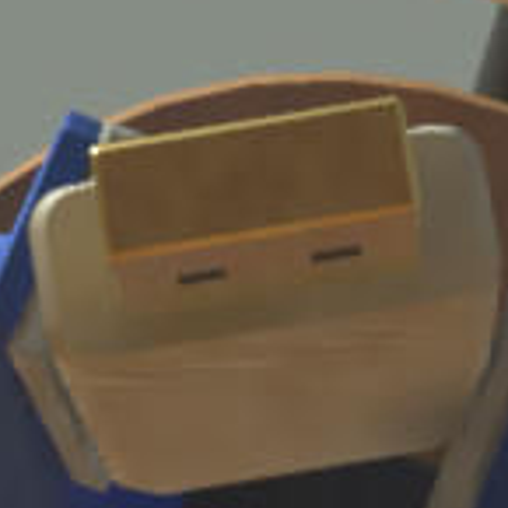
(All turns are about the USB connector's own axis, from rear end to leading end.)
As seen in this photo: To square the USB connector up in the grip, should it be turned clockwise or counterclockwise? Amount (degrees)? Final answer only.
32 degrees clockwise
